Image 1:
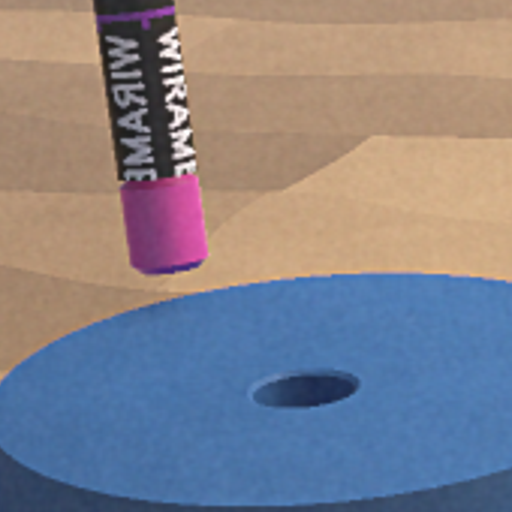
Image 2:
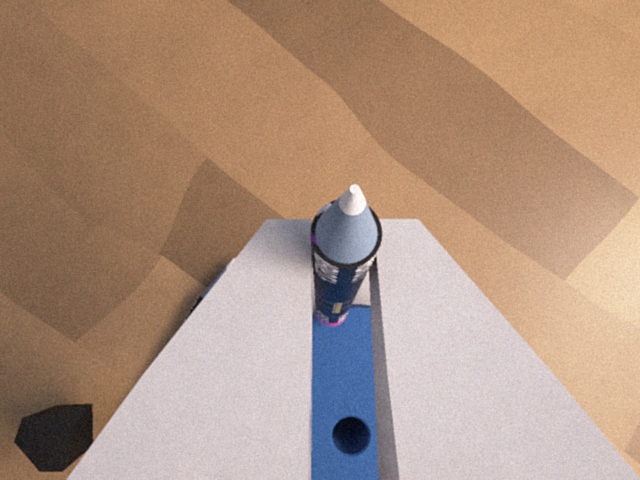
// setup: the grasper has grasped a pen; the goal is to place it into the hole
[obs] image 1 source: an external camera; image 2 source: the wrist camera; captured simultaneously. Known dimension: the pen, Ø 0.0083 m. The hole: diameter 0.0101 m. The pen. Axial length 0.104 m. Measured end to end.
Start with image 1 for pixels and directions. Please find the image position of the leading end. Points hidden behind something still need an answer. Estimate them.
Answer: [170, 269]
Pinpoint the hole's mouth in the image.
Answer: [303, 388]
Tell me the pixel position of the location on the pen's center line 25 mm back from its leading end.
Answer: [138, 39]
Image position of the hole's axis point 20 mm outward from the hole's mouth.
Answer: [288, 194]
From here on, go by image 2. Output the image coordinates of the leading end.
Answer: [331, 311]
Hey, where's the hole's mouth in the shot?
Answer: [350, 436]
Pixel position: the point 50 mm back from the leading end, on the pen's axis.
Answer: [336, 282]
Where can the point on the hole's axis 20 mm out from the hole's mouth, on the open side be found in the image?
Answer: [356, 459]
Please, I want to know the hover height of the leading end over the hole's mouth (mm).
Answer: 3.3 mm
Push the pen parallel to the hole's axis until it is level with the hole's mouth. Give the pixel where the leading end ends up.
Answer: [330, 310]
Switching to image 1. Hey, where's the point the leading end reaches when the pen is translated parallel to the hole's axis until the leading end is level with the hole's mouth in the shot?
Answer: [173, 297]
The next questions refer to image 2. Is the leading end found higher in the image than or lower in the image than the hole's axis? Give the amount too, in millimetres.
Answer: Higher, 33.8 mm
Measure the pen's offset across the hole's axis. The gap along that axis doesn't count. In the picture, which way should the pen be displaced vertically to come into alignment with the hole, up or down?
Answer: Down
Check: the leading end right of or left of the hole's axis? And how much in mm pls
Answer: Left, 5.3 mm
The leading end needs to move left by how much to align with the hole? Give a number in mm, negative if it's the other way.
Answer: -5.3
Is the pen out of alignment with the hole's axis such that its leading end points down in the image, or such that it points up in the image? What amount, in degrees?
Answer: Down, 9°
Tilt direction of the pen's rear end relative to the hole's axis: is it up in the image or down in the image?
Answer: Up
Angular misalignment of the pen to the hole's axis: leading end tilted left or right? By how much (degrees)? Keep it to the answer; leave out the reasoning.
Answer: Right, 1°
